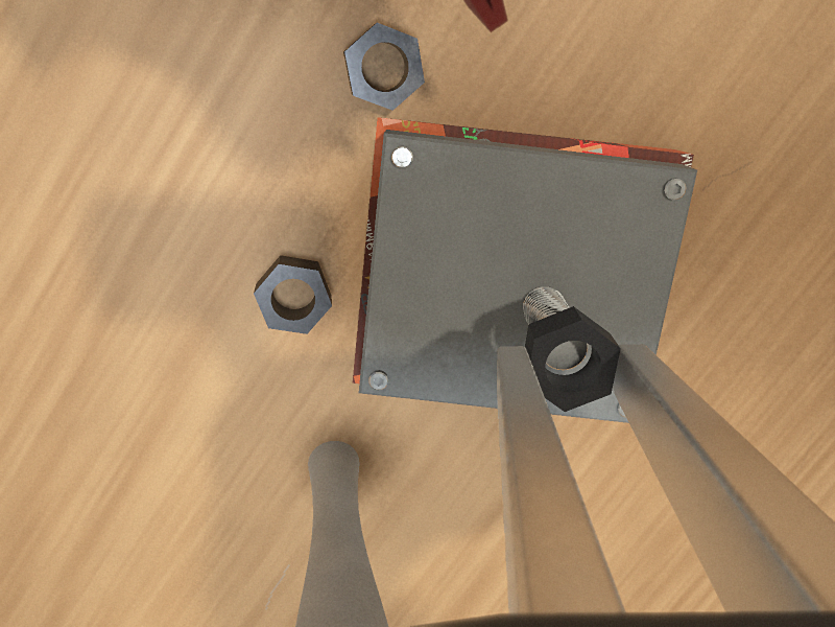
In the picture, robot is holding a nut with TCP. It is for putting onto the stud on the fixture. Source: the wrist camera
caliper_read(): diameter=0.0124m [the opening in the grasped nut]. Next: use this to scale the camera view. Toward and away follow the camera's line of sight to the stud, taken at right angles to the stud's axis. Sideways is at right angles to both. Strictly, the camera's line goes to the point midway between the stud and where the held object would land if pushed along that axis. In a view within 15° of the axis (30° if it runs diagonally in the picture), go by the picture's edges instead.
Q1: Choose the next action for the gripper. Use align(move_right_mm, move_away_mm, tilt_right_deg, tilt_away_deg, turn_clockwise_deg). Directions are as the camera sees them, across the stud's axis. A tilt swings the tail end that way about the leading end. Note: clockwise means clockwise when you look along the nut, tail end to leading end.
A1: align(0.0, 0.0, 0, 0, 0)
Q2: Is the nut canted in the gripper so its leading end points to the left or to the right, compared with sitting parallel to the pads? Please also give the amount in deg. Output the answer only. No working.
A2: 0°
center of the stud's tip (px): (564, 348)
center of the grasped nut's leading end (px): (565, 350)
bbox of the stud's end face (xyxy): [539, 325, 588, 370]
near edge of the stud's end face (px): (554, 327)
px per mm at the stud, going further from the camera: 3.9
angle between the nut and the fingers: 0°
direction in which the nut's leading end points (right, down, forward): [0.01, -0.30, 0.95]
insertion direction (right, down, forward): [0.01, -0.30, 0.95]
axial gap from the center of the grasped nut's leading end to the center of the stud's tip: 2 mm
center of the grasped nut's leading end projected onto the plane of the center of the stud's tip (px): (563, 348)
